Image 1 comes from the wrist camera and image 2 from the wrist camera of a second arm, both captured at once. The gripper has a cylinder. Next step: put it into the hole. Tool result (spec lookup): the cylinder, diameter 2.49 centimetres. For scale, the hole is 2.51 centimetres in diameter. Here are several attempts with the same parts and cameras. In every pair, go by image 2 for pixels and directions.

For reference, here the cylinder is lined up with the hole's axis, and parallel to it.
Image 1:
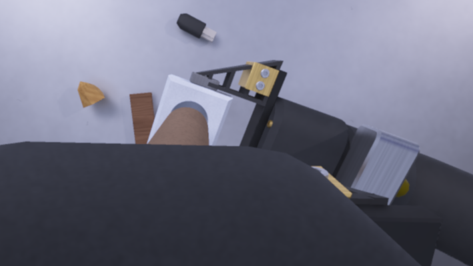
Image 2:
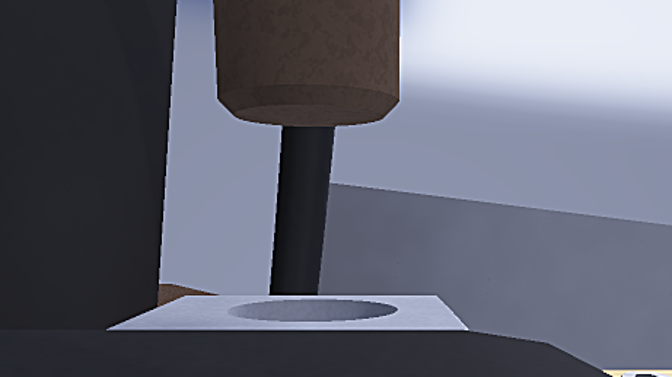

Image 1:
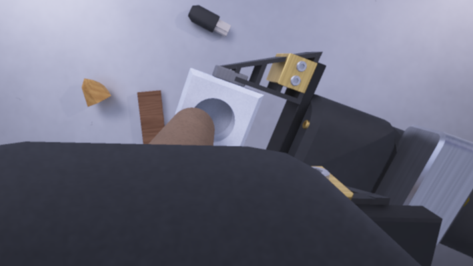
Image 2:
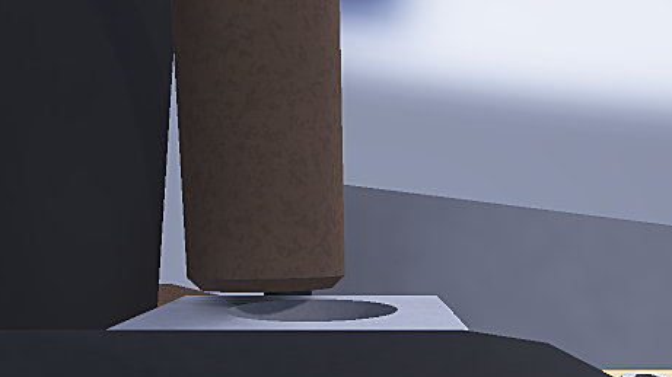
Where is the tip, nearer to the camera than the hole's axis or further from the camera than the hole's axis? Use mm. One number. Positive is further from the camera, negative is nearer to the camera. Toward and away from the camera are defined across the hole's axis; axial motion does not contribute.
10.0
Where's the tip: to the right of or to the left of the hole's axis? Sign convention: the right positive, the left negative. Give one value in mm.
-6.9
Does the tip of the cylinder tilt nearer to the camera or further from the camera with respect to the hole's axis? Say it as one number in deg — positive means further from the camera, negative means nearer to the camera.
-3

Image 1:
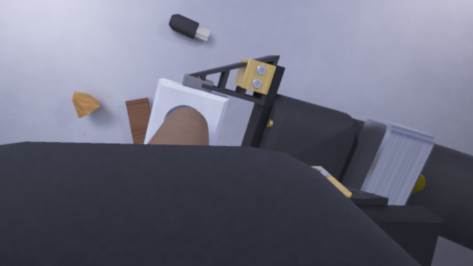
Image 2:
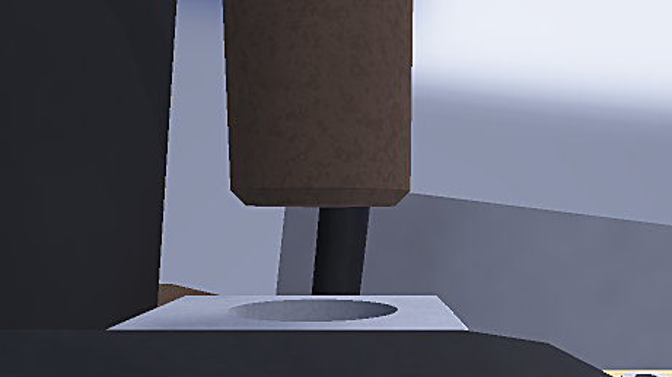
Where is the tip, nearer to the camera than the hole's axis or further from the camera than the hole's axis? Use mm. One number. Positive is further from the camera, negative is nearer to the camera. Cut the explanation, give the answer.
-2.2
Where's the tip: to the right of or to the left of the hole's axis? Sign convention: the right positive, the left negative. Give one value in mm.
1.4
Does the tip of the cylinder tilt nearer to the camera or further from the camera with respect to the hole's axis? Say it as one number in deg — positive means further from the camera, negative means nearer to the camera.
0

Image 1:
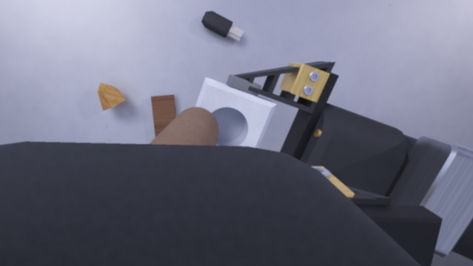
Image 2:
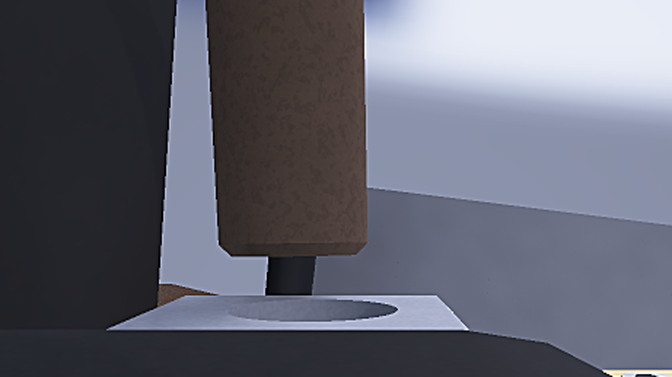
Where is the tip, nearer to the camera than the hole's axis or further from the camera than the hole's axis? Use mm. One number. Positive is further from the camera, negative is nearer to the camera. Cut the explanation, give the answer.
16.7
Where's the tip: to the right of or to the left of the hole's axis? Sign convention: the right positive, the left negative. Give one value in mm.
-2.8
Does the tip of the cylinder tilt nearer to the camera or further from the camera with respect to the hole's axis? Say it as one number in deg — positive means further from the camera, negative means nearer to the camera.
-2

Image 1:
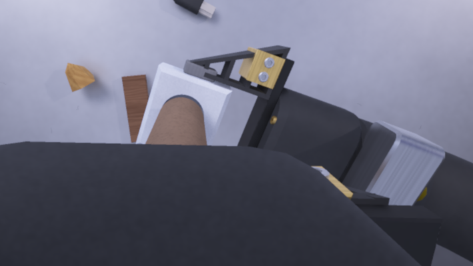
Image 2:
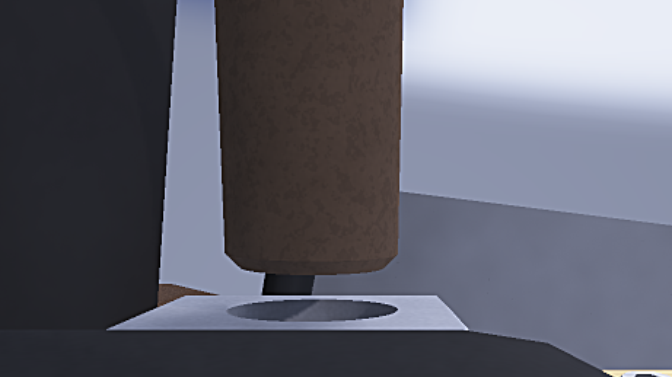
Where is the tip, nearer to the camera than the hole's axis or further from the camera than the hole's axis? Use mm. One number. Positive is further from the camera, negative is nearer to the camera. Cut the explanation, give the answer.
0.1
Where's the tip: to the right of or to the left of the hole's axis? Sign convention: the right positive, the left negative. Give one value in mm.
0.0
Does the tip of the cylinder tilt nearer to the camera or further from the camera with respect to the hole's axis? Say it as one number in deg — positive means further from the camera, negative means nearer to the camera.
2

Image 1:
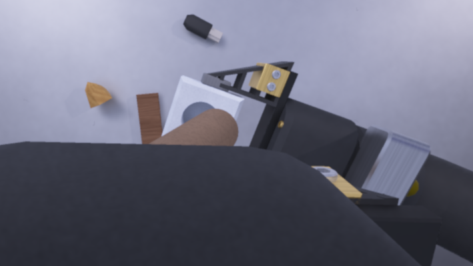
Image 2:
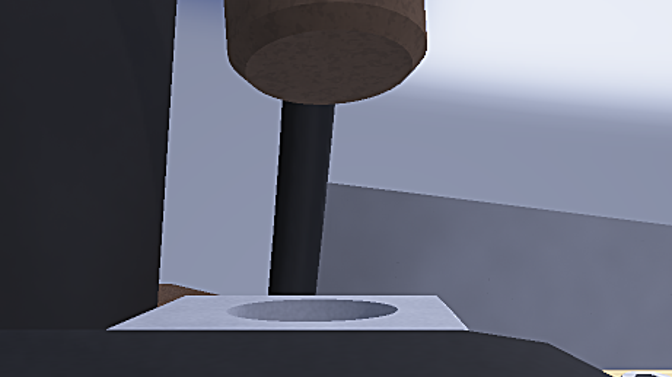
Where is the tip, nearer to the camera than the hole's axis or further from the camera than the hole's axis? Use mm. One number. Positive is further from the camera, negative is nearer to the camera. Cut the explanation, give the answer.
-8.8
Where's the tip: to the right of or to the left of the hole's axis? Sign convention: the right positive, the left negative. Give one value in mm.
2.7
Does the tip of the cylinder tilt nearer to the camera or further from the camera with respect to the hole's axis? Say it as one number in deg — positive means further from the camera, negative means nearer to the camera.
-13
